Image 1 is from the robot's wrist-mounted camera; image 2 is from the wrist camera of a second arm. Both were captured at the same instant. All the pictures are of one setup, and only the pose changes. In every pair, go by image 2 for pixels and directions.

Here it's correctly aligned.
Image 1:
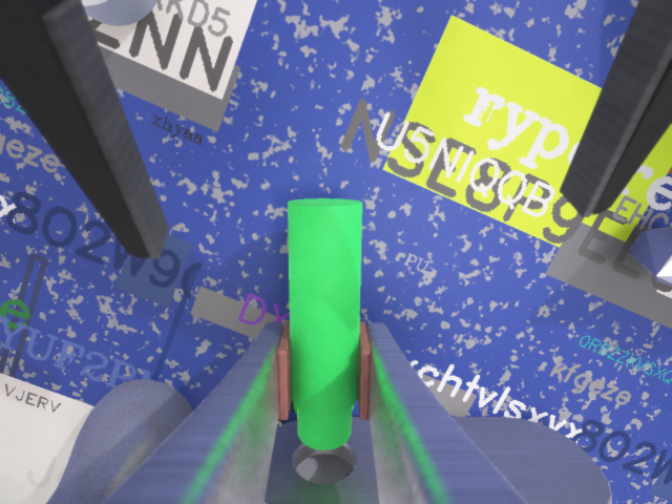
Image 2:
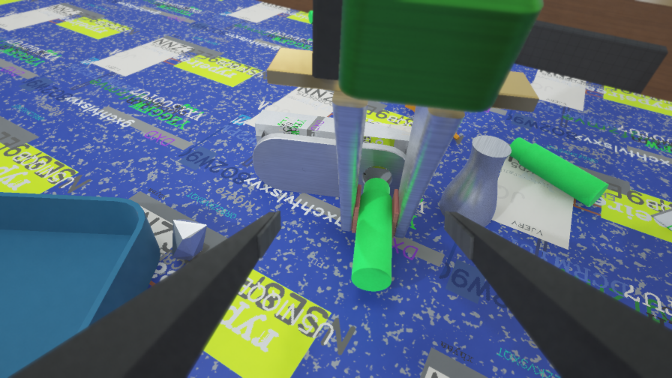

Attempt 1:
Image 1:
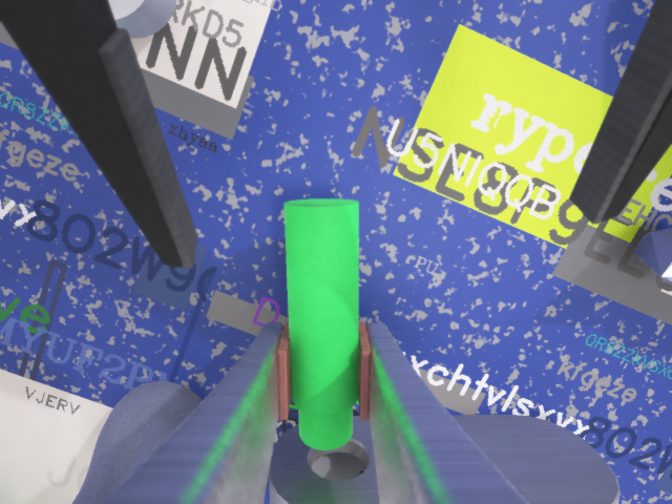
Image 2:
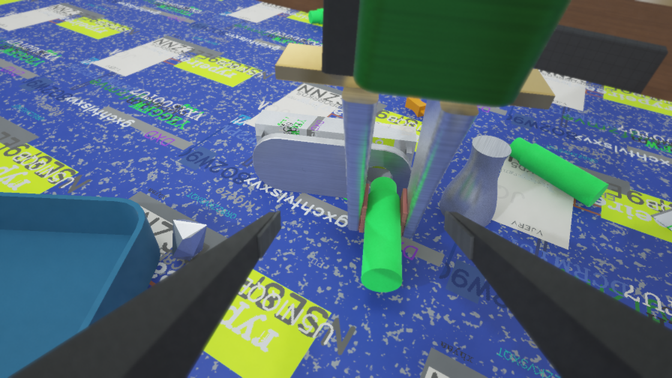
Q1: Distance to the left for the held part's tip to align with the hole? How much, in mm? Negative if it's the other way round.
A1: 4
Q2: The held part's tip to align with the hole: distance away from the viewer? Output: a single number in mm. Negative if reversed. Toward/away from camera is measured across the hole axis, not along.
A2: 2
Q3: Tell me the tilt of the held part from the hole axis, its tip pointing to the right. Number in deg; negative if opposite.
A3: -1

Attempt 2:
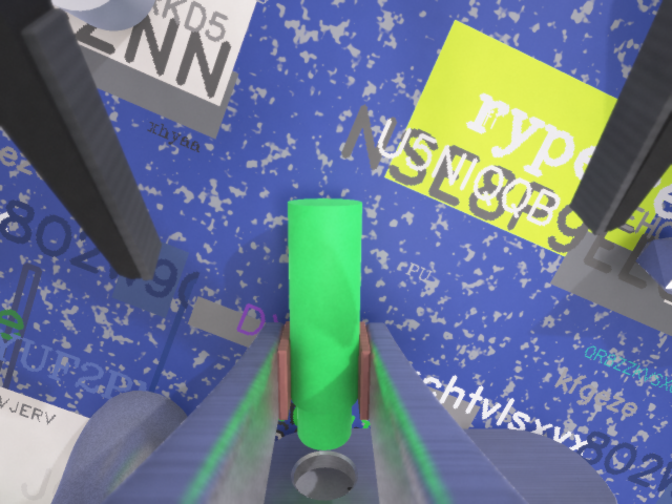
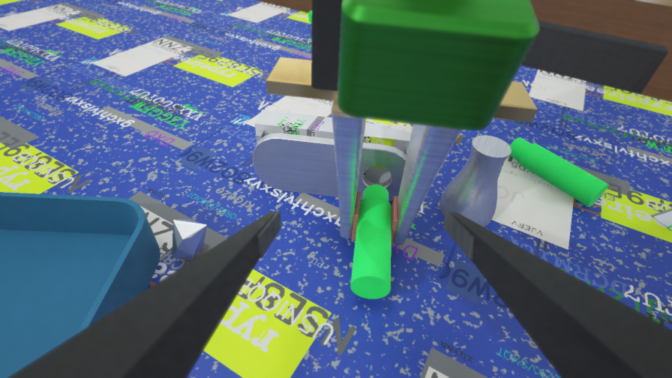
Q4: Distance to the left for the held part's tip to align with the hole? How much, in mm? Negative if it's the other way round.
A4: 0
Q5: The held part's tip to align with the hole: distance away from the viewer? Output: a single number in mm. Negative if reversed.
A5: -3
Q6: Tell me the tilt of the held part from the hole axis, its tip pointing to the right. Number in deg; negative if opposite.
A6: 0

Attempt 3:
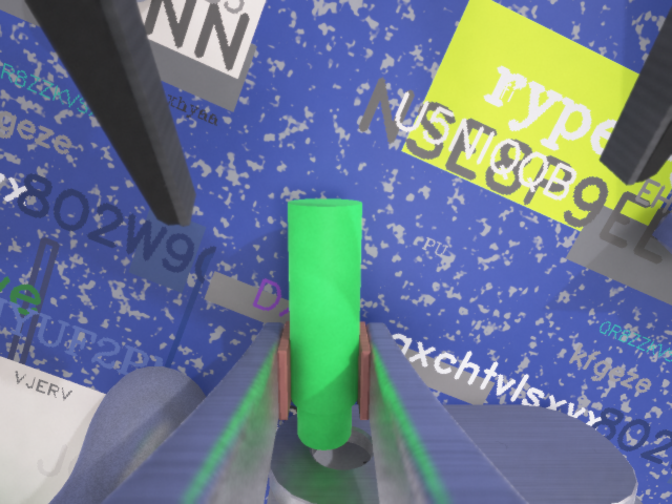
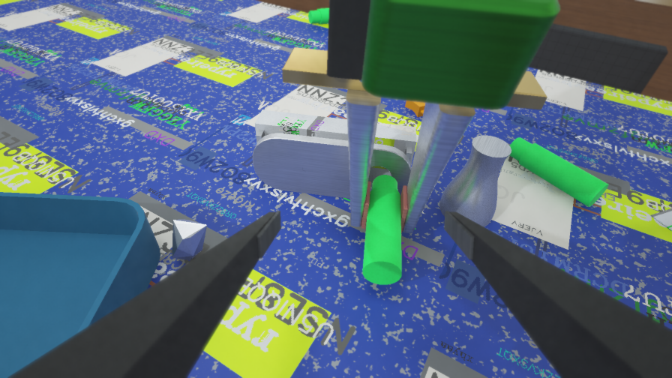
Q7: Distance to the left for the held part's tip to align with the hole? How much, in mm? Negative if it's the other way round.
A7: 4
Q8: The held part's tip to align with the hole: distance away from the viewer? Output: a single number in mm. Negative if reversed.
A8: -2
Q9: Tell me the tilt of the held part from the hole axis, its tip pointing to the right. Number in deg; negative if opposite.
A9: 0

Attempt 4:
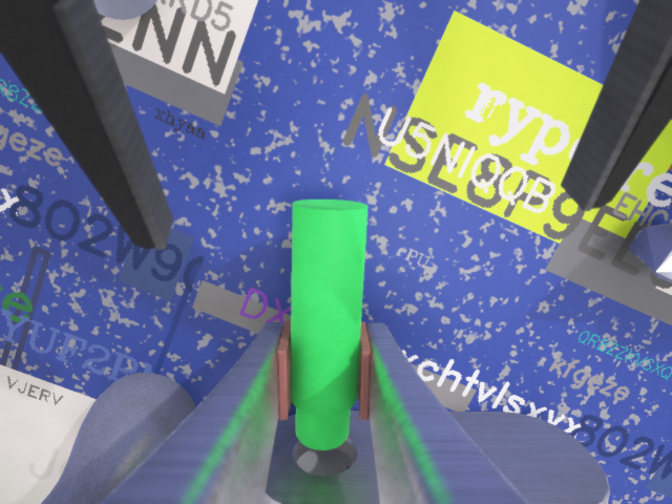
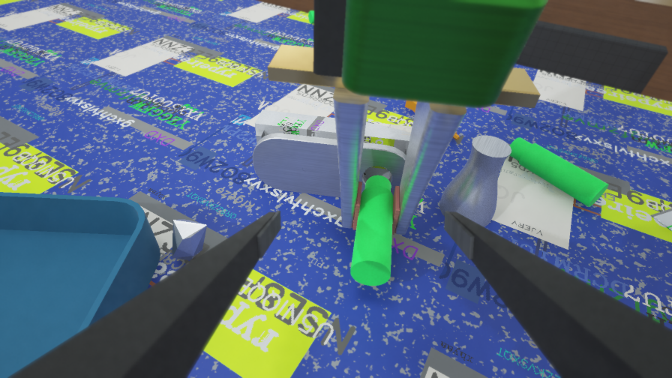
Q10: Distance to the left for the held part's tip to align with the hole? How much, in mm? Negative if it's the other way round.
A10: 1
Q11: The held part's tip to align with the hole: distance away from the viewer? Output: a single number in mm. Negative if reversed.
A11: 0
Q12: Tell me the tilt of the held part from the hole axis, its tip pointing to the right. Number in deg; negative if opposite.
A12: 1
